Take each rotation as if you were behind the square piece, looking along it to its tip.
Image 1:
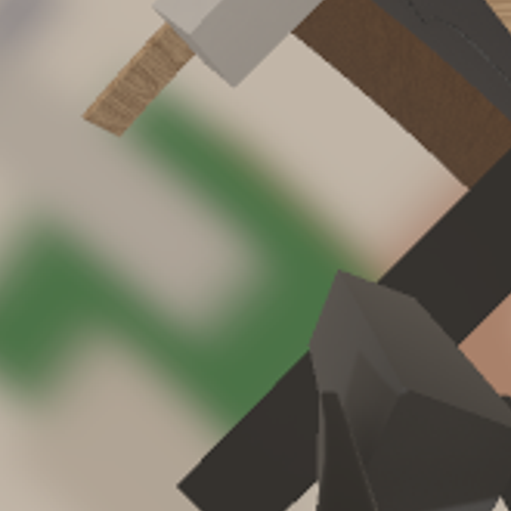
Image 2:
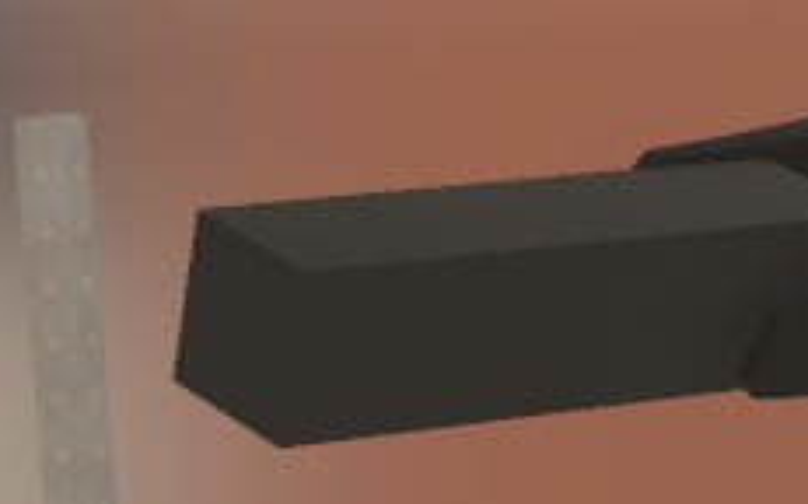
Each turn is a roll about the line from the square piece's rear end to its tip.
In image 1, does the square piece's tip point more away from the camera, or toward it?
away
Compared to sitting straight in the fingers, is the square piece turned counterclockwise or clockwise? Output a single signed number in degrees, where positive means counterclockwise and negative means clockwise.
-19.1
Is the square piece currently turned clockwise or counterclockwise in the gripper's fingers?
clockwise
